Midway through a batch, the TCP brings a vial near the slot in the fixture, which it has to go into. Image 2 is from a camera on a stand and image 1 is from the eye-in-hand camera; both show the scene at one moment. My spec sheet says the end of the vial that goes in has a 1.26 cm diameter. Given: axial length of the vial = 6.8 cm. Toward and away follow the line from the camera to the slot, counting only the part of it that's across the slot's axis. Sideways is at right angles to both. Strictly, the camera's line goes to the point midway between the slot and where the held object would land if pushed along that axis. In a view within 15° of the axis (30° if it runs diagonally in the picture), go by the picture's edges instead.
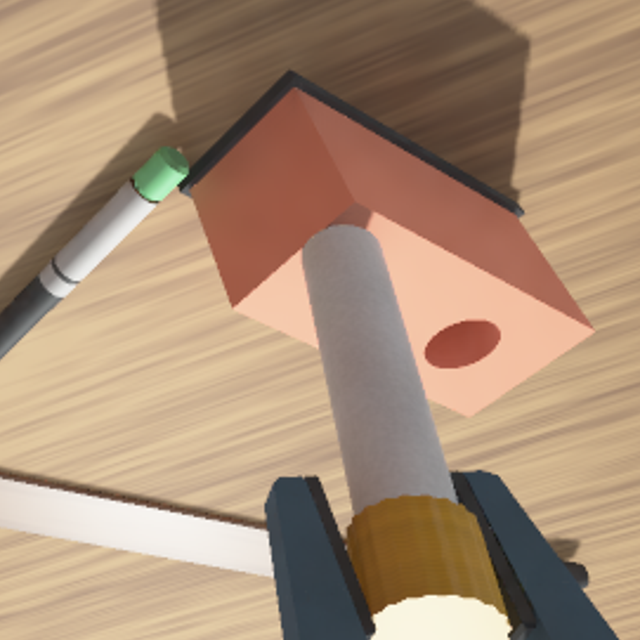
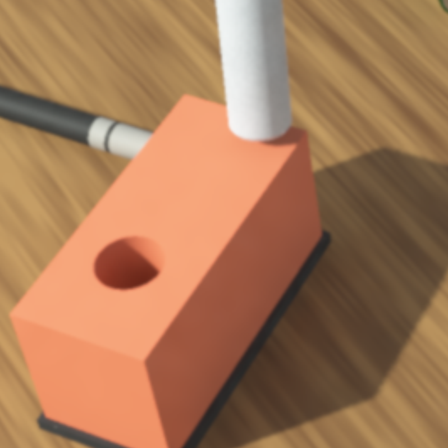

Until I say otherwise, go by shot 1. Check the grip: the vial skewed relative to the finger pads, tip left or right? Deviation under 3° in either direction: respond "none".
right
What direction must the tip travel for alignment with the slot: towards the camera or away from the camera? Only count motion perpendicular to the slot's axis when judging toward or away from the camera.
away
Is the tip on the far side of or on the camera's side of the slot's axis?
camera's side
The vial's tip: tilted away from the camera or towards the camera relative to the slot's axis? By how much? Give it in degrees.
8° away
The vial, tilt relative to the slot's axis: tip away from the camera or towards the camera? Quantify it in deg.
8° away
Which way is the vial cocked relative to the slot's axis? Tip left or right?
right
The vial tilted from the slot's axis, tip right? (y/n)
yes
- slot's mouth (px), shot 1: (462, 344)
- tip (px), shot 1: (340, 251)
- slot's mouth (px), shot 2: (129, 262)
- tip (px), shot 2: (261, 125)
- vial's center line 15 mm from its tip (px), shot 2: (255, 62)
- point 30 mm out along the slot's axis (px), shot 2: (99, 151)
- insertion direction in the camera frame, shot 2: [0.02, 0.71, 0.71]
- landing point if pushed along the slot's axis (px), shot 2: (262, 133)
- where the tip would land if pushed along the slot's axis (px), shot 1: (335, 242)
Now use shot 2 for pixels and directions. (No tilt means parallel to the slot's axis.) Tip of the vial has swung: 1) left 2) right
1
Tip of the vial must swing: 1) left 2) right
2
